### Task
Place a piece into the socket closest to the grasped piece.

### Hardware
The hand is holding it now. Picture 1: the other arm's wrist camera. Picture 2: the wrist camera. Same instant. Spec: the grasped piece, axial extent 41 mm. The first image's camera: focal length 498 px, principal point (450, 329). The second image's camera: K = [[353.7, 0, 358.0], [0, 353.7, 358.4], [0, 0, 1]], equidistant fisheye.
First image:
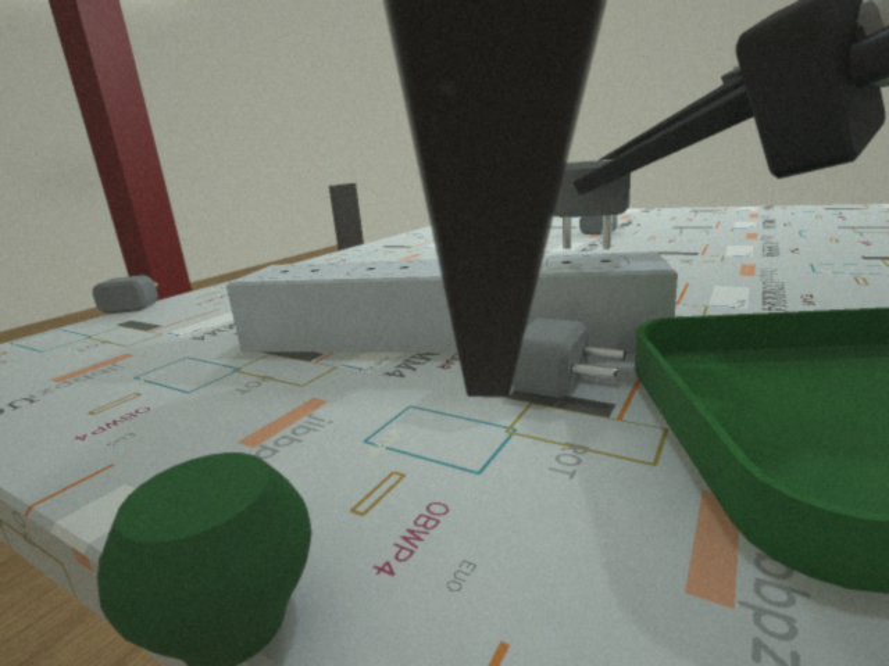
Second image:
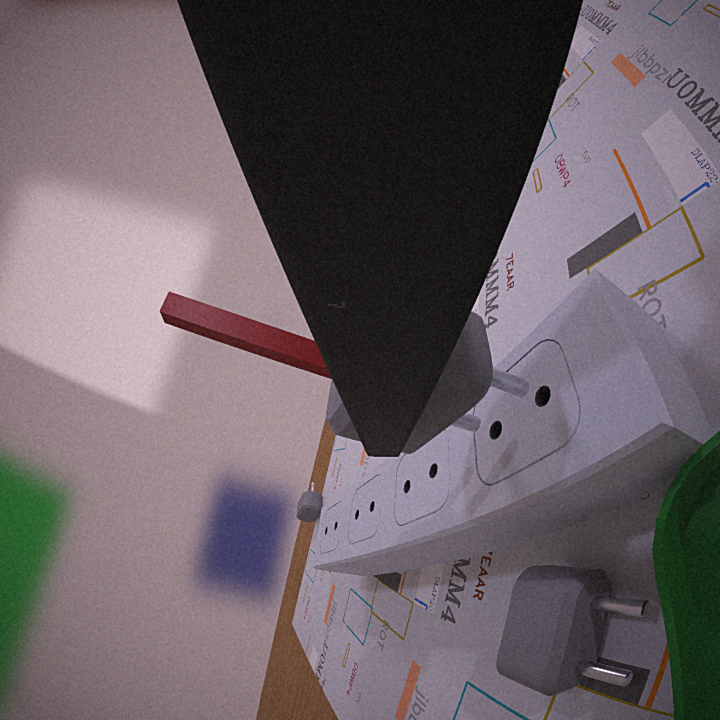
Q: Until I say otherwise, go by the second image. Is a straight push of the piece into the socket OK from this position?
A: Yes. It's lined up and straight, so guide it straight in.
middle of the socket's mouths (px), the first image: (586, 261)
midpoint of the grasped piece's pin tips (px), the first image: (586, 247)
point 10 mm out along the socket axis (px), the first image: (586, 241)
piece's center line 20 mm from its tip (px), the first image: (587, 206)
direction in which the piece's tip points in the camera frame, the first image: [0.07, 0.94, 0.33]
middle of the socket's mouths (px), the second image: (518, 414)
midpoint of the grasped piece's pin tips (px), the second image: (499, 408)
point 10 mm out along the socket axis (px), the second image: (490, 405)
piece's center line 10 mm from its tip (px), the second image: (469, 398)
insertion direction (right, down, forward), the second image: [0.92, 0.31, 0.23]
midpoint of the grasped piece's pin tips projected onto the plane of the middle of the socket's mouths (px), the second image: (518, 414)
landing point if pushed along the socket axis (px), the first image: (586, 261)
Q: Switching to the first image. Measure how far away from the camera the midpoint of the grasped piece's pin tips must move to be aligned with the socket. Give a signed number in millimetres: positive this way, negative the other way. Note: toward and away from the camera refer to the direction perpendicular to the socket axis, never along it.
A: +0.1
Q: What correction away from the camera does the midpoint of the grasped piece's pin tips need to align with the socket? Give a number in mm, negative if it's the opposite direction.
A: +0.1
